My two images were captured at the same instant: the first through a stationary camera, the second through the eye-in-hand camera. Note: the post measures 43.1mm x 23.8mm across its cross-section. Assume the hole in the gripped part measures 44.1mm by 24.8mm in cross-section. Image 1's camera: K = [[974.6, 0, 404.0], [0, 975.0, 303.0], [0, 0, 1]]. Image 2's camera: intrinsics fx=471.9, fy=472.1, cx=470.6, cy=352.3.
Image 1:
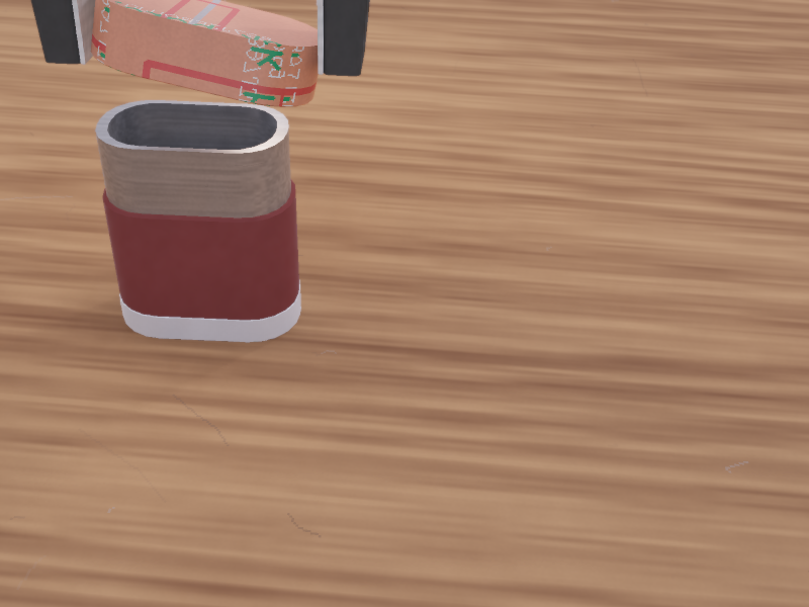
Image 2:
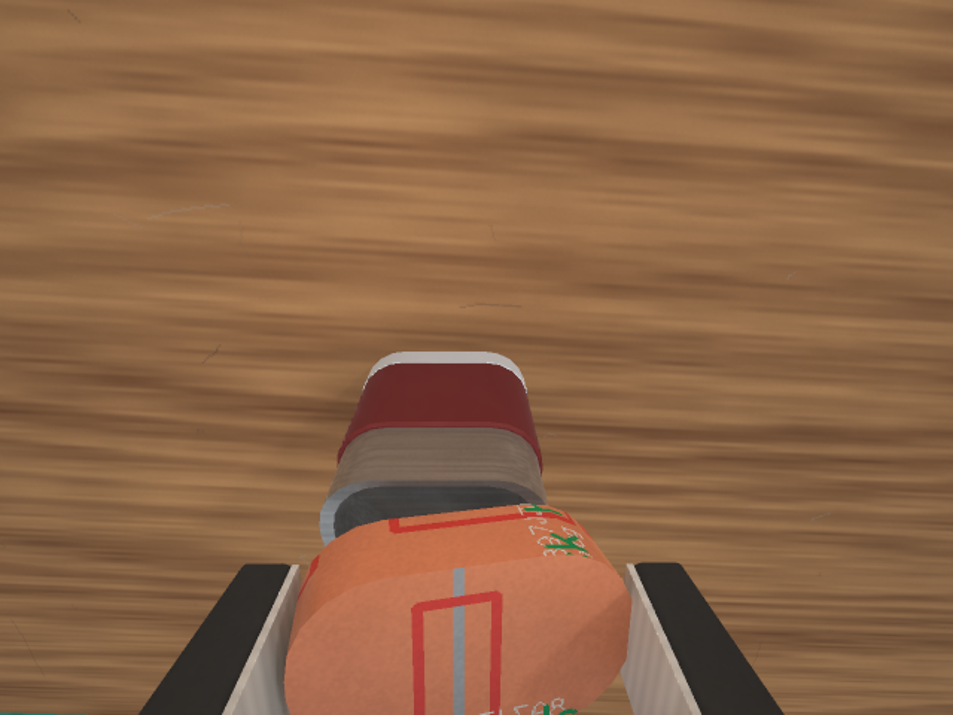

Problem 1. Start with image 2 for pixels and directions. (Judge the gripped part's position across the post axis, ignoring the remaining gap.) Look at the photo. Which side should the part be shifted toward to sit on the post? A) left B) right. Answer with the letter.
A
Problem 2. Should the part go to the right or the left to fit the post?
It should go to the left.
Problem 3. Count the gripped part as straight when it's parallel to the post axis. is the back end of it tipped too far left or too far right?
right
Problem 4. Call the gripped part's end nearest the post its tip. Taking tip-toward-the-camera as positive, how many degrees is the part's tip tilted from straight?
-12 degrees
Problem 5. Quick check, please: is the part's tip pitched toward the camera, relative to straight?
No
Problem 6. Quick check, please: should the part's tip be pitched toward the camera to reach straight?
Yes
